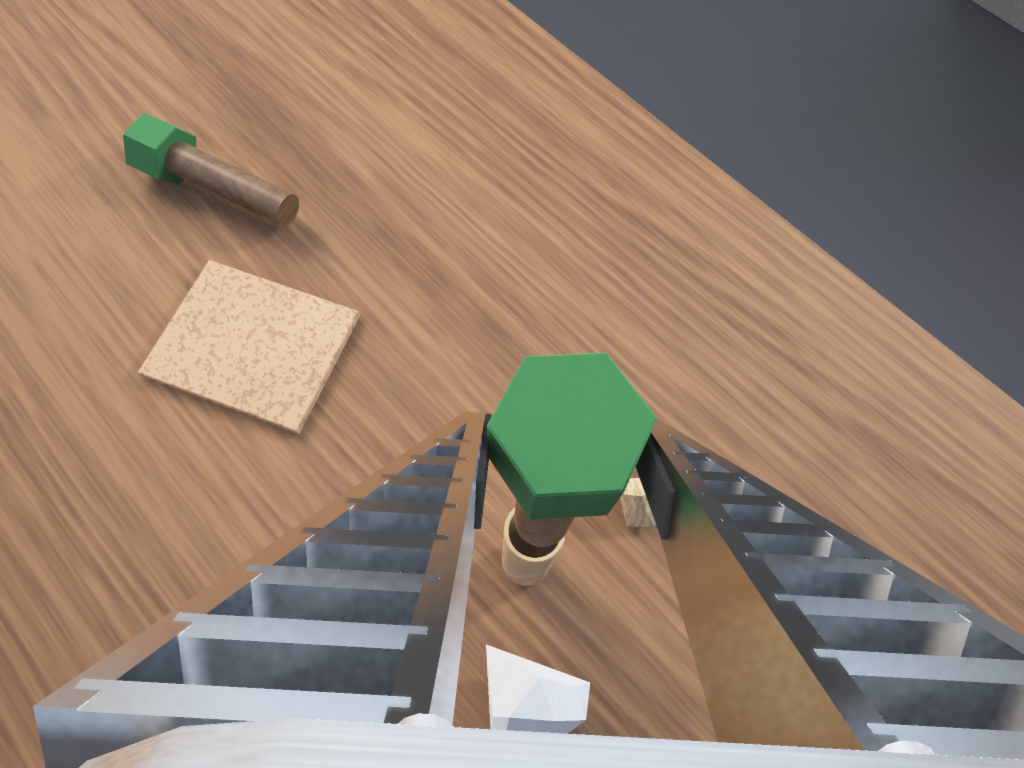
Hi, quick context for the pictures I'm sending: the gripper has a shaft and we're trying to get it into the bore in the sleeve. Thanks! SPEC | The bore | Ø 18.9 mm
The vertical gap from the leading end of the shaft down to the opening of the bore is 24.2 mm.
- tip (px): [541, 518]
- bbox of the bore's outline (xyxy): [508, 504, 561, 557]
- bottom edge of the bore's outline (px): [535, 557]
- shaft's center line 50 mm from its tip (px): [554, 478]
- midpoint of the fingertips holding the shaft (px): [563, 438]
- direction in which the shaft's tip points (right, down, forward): [-0.02, 0.38, 0.92]
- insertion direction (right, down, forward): [-0.02, 0.38, 0.92]
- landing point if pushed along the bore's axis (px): [537, 532]
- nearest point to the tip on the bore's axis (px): [538, 516]
